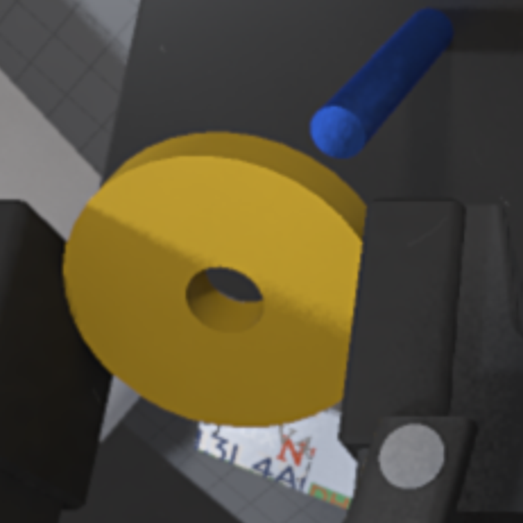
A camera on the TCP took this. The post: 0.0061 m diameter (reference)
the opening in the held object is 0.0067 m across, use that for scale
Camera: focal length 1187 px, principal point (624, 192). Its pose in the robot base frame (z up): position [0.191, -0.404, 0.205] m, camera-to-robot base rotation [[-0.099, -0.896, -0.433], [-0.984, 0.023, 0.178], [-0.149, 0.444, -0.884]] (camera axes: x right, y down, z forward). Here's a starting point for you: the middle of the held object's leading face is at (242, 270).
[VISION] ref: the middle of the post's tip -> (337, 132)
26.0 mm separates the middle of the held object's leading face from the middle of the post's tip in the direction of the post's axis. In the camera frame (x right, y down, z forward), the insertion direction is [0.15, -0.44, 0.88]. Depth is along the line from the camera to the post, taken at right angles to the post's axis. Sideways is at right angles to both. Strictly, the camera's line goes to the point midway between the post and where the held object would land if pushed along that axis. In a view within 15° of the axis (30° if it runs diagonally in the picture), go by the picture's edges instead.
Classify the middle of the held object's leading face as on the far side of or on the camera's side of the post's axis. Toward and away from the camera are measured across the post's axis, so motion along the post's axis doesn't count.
far side
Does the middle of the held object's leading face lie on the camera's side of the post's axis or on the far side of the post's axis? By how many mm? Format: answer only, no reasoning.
1 mm to the far side
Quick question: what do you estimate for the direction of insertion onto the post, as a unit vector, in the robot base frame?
[0.00, 0.00, -1.00]
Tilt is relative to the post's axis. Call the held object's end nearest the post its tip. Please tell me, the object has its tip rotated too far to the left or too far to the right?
Too far to the left.
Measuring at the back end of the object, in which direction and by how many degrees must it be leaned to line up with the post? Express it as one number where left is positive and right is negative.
+6°
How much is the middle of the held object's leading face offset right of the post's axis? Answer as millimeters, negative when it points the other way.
2
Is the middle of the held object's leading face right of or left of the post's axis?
right
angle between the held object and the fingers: 35 degrees
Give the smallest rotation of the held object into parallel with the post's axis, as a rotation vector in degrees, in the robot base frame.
[-7, 1, 0]
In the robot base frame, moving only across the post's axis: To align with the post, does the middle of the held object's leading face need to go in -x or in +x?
+x
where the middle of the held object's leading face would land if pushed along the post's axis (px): (346, 150)
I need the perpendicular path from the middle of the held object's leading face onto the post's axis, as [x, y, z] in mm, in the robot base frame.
[2.1, 0.5, 0.0]
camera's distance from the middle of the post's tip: 13.2 cm
